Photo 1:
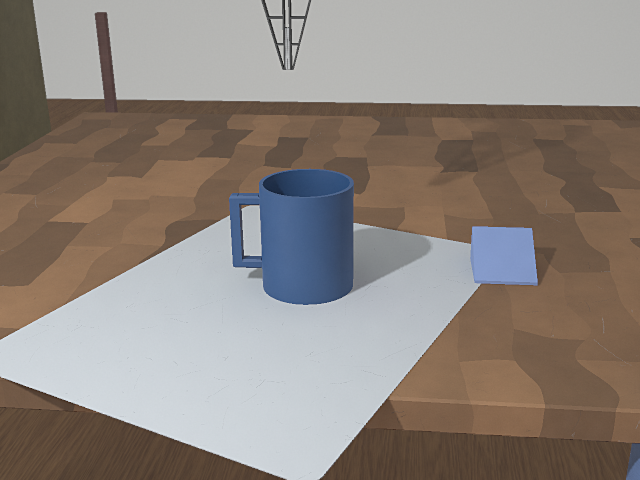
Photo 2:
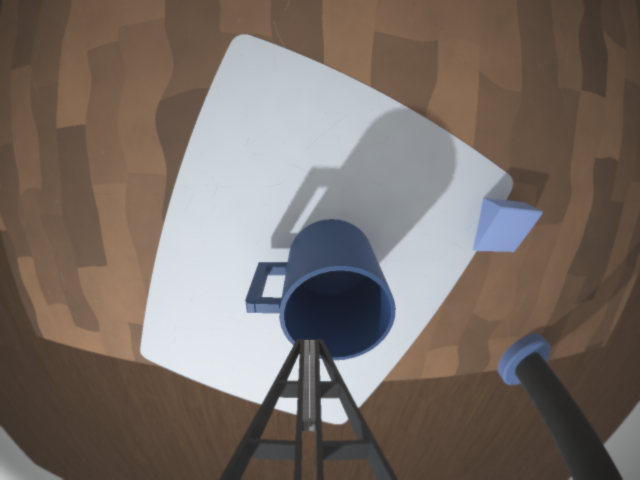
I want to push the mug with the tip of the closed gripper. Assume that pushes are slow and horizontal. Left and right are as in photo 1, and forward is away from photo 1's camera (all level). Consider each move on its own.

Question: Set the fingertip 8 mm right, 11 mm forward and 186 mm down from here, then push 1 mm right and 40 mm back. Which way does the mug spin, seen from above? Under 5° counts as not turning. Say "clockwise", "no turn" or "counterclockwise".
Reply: no turn

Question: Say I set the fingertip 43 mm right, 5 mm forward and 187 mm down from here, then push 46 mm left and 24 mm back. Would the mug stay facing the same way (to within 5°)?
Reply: No.

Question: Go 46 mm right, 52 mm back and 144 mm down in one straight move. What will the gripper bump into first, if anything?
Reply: The mug

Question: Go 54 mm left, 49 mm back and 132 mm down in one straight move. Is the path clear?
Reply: No

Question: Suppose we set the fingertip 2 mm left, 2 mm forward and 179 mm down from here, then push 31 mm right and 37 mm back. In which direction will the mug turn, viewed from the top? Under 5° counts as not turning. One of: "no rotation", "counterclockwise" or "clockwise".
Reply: clockwise

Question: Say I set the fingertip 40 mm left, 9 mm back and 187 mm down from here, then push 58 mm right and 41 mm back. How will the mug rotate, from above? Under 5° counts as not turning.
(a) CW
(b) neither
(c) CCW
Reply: a

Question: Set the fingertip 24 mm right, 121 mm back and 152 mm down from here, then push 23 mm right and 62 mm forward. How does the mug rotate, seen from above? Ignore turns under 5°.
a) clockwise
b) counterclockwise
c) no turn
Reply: b
